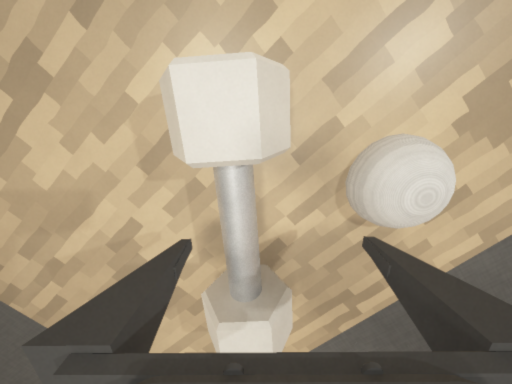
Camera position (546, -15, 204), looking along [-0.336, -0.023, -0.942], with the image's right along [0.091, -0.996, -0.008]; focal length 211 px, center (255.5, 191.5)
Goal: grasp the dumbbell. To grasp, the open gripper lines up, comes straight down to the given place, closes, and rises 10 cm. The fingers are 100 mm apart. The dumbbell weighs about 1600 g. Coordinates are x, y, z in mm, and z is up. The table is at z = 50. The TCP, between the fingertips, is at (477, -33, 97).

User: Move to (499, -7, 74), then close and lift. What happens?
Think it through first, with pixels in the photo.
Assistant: Open fingertips: (162, 192) and (314, 189)
Their height above the table: 24 mm
Way in: clear.
The fingers overlap it by 18 mm from their tips.
Width at the pads: 24 mm
Once gripped, the pads press on it head-on.
Weight: about 1600 g
Center of mass: (239, 230), 26 mm horizontally from the middle of where it's gripped
That's more twist than the pads can resist.
Answer: It swings in the fingers, since they grip too far from its center of mass.

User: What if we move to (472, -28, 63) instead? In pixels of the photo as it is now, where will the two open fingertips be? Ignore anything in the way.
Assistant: (198, 223) and (332, 221)

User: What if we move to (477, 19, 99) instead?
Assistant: (100, 237) and (273, 235)
